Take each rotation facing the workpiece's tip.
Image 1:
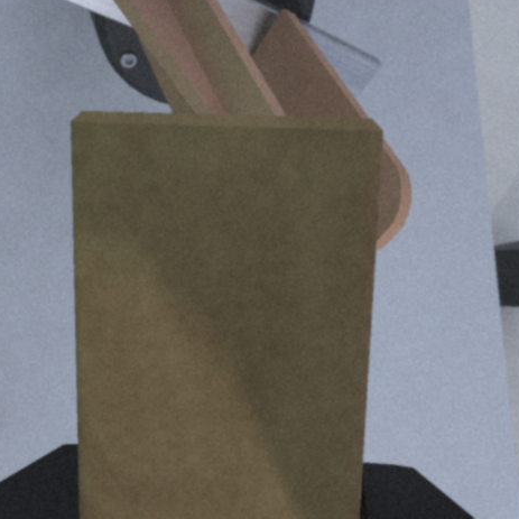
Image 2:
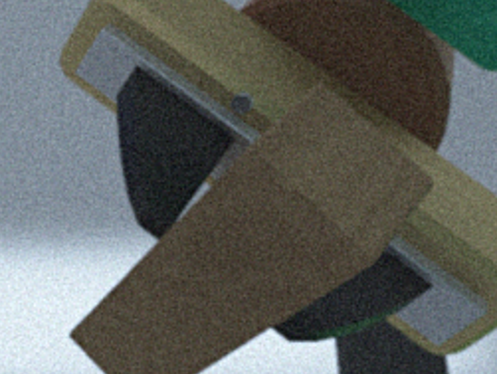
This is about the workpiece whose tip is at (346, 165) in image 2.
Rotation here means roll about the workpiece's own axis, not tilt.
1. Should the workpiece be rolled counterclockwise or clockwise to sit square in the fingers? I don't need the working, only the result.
Counterclockwise
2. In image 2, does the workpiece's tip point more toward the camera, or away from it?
Toward
